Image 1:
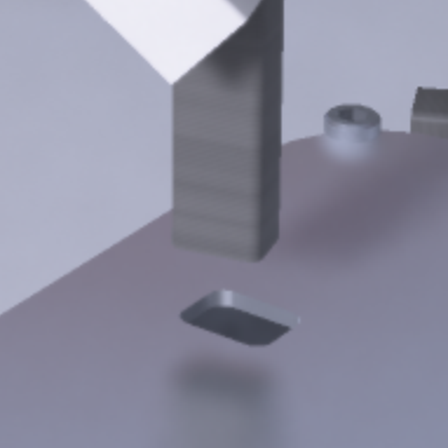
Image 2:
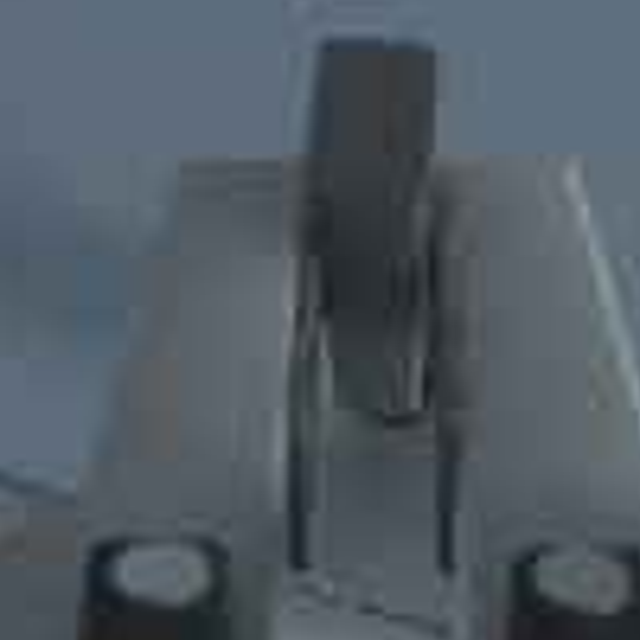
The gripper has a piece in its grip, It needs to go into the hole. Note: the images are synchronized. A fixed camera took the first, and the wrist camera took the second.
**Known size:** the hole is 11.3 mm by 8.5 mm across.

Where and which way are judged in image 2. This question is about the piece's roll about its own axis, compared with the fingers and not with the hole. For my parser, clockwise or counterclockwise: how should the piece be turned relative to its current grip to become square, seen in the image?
counterclockwise
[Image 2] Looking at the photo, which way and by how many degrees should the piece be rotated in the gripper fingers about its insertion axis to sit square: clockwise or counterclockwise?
counterclockwise, 4°
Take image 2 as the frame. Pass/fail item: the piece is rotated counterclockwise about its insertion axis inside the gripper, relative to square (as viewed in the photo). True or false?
False
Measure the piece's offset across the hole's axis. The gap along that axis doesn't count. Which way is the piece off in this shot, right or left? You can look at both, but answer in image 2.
It's off to the left.
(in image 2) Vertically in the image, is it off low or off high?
Low
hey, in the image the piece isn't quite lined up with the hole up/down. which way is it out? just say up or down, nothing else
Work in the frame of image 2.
down
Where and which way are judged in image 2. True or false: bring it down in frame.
False
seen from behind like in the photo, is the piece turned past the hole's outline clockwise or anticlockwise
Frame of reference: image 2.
anticlockwise
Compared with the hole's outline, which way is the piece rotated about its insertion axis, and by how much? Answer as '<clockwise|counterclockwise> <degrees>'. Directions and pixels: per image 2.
counterclockwise 14
